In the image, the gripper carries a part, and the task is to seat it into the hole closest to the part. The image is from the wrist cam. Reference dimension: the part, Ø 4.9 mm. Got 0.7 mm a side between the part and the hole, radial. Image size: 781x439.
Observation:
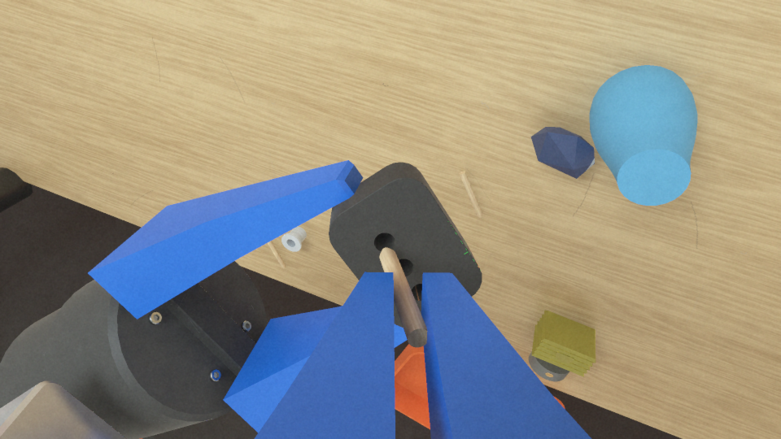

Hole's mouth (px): (384, 242)
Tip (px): (386, 251)
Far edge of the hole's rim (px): (385, 251)
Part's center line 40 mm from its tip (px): (417, 335)
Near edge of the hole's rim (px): (383, 232)
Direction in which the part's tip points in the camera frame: [-0.18, -0.38, 0.91]
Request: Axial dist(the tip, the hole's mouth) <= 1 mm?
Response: Yes
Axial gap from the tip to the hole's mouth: 0.5 mm
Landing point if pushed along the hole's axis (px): (386, 250)
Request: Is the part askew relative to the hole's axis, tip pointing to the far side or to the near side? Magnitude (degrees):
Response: Near side, 1°
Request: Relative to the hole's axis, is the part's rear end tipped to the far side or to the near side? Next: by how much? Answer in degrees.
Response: Far side, 1°
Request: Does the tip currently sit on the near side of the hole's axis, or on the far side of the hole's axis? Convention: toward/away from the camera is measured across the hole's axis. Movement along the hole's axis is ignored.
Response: Far side
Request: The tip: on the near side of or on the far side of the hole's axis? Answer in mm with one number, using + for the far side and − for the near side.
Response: 2.8
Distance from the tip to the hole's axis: 2.8 mm
